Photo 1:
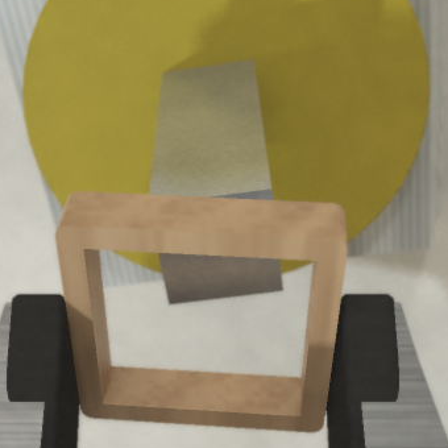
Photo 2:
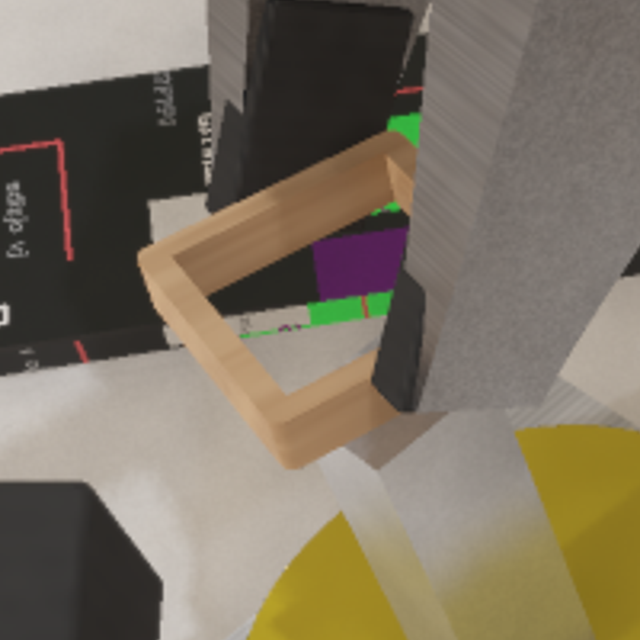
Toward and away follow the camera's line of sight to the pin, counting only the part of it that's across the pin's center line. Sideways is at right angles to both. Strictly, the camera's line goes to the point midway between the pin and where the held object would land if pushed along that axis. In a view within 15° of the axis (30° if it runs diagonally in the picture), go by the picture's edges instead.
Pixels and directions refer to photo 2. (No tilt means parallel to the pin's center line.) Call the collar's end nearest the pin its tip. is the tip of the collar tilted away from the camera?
yes
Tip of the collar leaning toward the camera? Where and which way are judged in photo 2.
No
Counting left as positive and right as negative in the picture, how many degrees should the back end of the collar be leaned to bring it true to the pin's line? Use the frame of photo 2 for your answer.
7°
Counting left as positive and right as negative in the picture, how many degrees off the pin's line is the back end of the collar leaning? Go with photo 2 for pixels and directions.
-7°
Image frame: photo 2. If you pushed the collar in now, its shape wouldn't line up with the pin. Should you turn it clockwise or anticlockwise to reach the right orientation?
Turn it anticlockwise.
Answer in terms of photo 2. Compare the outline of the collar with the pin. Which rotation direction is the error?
Clockwise
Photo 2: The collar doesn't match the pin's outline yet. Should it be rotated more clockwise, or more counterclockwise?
It should be rotated more counterclockwise.
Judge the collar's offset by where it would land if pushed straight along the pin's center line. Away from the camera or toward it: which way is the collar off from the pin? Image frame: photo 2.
toward
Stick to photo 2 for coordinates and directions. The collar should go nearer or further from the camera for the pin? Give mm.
Further, 2.0 mm.
